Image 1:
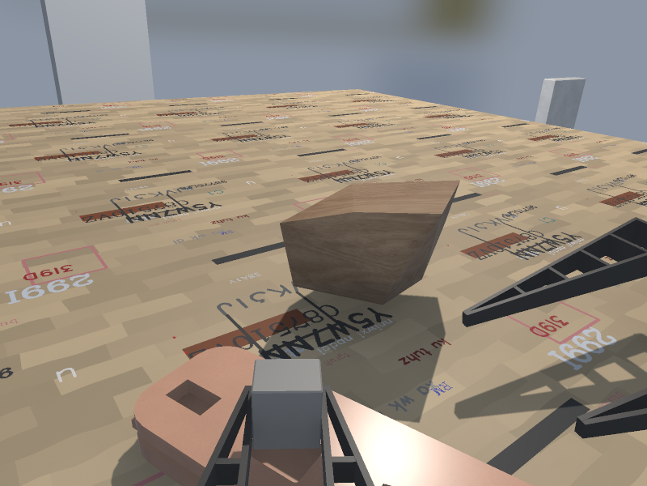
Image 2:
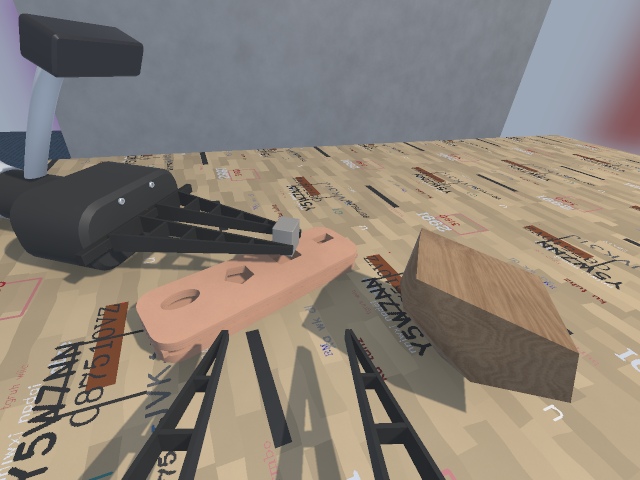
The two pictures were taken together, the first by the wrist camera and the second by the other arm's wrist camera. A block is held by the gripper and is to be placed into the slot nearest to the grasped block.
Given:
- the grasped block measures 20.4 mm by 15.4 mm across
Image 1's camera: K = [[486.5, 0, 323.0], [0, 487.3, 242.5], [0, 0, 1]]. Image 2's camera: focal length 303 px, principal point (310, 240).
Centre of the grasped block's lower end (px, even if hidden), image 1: (287, 430)
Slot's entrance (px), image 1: (284, 448)
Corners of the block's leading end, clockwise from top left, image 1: (257, 414), (316, 413), (318, 448), (254, 449)
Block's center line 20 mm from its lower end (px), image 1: (287, 379)
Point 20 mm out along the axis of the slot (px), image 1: (284, 399)
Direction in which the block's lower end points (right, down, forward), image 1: [-0.04, 0.91, 0.41]
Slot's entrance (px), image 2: (284, 254)
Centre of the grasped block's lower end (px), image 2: (286, 248)
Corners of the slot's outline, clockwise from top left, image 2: (267, 254), (289, 245), (302, 254), (280, 264)
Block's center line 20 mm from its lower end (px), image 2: (286, 225)
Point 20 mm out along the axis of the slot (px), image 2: (285, 232)
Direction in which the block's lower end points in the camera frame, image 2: [-0.06, 0.85, 0.53]
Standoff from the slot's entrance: 0.67 cm
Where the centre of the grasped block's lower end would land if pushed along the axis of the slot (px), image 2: (285, 255)
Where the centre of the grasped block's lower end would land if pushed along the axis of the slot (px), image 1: (286, 446)
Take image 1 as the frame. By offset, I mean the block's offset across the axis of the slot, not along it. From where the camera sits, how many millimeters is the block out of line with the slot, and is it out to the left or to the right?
0.8 mm, to the right
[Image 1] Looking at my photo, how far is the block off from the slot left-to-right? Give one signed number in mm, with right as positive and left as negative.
+0.8 mm
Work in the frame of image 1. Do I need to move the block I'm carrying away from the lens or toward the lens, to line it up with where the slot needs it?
I need to move it toward the lens.
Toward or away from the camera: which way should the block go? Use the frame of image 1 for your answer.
Toward the camera
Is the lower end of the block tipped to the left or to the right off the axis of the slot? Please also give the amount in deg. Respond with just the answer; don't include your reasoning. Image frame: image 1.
Right, 0.2°
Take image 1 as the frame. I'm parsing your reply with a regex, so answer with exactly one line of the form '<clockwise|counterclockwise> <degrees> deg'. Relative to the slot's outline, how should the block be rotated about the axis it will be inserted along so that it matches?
clockwise 36.3 deg
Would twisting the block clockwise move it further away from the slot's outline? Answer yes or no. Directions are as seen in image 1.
No
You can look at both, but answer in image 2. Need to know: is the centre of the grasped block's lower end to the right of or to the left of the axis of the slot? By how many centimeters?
Right, 0.07 cm
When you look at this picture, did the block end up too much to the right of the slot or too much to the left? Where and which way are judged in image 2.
right
